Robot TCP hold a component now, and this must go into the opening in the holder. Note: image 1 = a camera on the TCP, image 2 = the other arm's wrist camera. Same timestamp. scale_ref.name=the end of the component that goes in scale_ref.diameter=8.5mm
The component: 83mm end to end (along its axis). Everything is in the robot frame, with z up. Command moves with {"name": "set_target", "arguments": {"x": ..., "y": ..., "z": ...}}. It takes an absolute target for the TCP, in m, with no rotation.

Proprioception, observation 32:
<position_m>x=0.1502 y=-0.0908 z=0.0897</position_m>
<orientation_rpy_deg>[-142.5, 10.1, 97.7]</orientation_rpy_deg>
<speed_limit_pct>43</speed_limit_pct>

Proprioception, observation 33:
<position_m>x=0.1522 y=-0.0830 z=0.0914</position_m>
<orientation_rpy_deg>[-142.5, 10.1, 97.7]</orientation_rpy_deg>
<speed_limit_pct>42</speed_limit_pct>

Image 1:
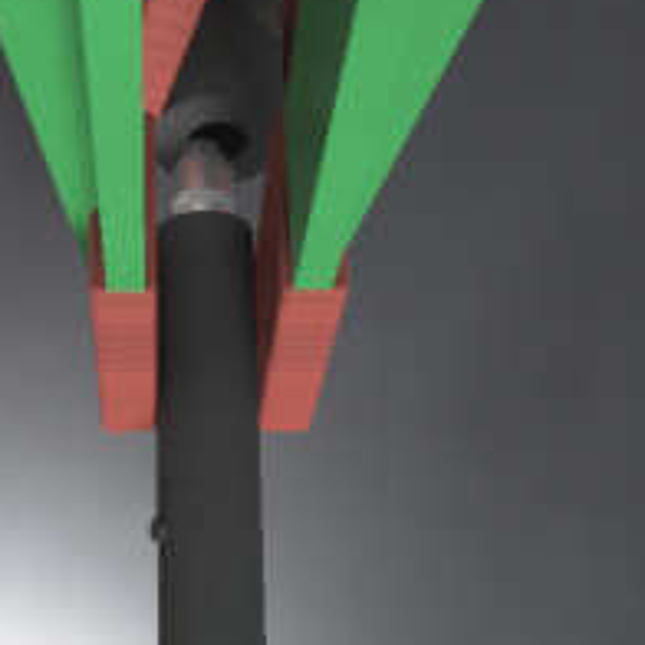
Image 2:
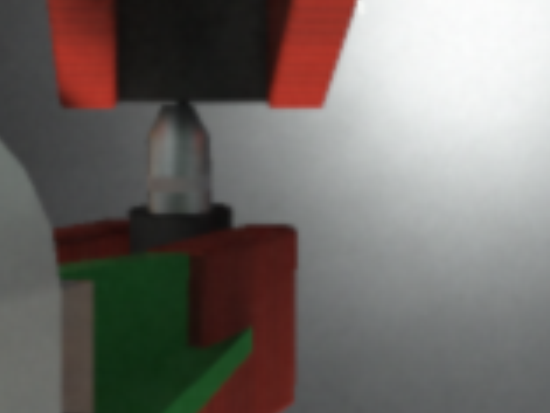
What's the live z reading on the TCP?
0.0914 m
